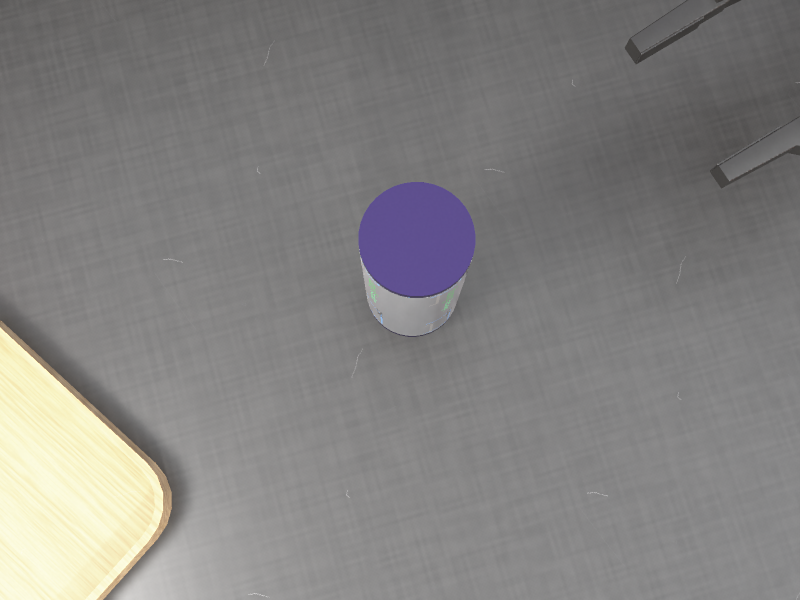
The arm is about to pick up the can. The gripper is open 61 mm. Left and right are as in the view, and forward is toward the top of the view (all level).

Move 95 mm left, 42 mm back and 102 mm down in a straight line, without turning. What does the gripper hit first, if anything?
Nothing
